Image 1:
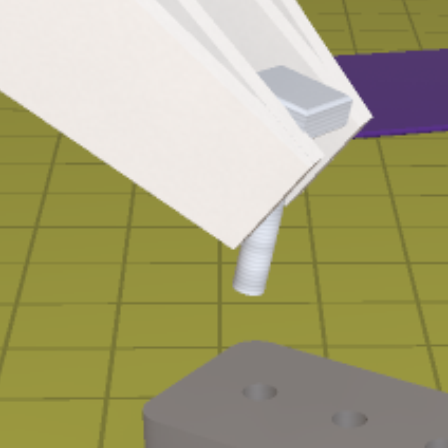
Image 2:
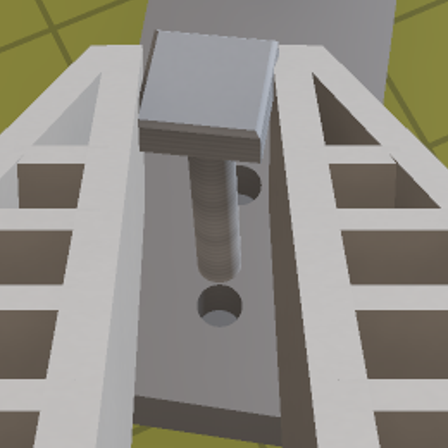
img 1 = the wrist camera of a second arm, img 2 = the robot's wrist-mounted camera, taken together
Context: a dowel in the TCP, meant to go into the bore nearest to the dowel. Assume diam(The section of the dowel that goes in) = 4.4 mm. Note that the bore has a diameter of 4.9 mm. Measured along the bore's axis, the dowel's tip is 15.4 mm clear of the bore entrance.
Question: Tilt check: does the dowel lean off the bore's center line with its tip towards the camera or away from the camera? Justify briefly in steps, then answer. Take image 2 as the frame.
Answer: If it were straight, the dowel would be seen about 22° from end-on
It's seen about 35° from end-on
Its back end leans 35 - 22 = 13° away from the camera, so its tip points towards the camera
Answer: towards
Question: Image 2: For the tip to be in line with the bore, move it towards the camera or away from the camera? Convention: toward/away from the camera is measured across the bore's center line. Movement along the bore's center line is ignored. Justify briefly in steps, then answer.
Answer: Image 2: tip at (219, 264), bore at (219, 305)
Image 1: tip at (248, 287), bore at (259, 392)
Let g be the gap along the axis, d the offset away from image 2's camera, and s the offset to the right in image 2
s ≈ -0.1 mm
In image 2 it looks 4.1 mm out along the axis: 0.36 g + 0.93 d = 4.1
In image 1 it looks 13.9 mm out along the axis: 0.88 g - 0.2 d - 0.42 s = 13.9
Solving: g = 15.4 mm, d = -1.6 mm
Answer: away
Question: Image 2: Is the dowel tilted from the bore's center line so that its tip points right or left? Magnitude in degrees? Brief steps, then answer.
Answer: Tip at (219, 264)
20 mm back along its center line: (210, 138)
If it were straight, that would be at (220, 178)
The difference has a component of 11.4 px left
At about 11.09 px/mm, that's 11.4 / 11.09 = 1.0 mm
Its back end leans asin(1.0 / 20) = 3° that way, so its tip points right
Answer: 3 degrees right
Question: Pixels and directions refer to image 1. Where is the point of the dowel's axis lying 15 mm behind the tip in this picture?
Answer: (271, 185)
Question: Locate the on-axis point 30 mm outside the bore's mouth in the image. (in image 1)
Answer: (257, 185)
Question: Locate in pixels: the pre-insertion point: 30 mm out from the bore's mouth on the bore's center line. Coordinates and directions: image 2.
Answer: (221, 188)
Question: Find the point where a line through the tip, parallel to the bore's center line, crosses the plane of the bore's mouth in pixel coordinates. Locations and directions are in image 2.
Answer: (218, 319)
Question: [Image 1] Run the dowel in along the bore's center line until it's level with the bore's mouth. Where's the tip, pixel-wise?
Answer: (249, 389)
